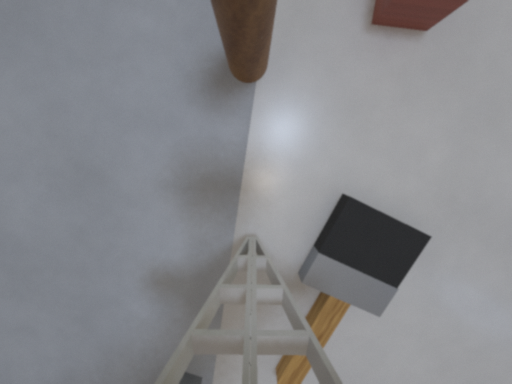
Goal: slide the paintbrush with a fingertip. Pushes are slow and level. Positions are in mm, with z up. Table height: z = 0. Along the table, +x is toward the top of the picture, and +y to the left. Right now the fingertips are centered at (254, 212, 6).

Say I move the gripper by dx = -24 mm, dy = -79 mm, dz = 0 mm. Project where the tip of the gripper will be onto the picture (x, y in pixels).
(355, 271)

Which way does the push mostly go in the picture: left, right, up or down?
right

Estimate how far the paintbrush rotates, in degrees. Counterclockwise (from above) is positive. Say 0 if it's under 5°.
-22
